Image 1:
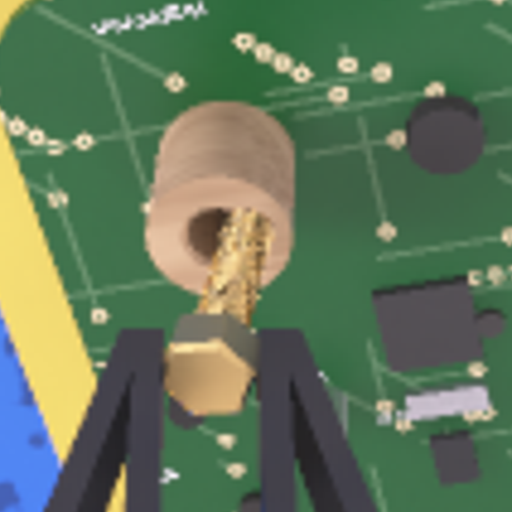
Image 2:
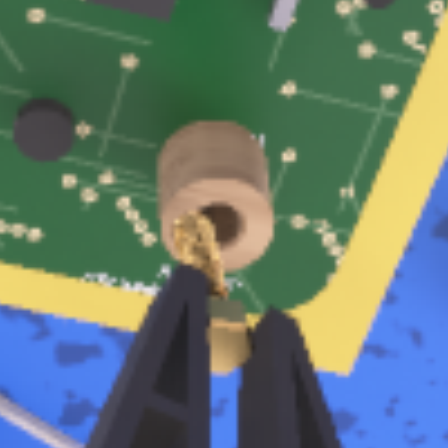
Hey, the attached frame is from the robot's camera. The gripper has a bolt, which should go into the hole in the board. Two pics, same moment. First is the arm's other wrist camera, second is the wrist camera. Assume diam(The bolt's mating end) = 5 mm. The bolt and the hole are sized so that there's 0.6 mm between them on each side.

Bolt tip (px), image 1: (248, 229)
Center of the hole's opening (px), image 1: (218, 238)
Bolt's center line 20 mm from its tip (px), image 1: (212, 358)
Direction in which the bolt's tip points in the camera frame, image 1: [0.17, -0.57, 0.81]
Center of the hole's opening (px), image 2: (217, 226)
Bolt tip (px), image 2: (191, 227)
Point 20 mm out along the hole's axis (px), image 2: (226, 323)
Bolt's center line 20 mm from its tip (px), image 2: (215, 331)
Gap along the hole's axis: 0.4 mm
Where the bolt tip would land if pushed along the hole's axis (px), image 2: (191, 225)
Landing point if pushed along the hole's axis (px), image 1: (248, 226)

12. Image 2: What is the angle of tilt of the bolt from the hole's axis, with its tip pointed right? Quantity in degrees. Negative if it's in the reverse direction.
-5

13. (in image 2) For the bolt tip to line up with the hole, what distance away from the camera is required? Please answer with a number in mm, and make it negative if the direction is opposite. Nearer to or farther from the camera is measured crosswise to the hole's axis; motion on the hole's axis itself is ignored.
0.4

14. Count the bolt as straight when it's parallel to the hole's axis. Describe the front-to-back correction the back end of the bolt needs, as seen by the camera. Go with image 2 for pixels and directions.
Leaning toward the camera

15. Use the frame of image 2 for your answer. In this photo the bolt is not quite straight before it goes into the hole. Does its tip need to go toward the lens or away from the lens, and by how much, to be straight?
Away from the lens, 4°
